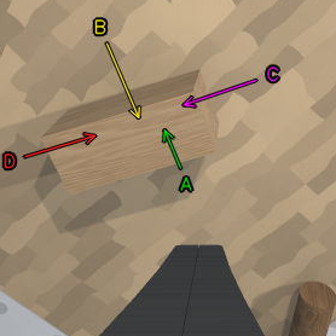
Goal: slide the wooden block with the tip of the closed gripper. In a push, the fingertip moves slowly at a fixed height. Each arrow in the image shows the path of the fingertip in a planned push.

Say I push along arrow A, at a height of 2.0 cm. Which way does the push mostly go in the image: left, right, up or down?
up

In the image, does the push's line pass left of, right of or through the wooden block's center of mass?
Right of it

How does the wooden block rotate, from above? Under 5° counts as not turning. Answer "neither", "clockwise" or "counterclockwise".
counterclockwise
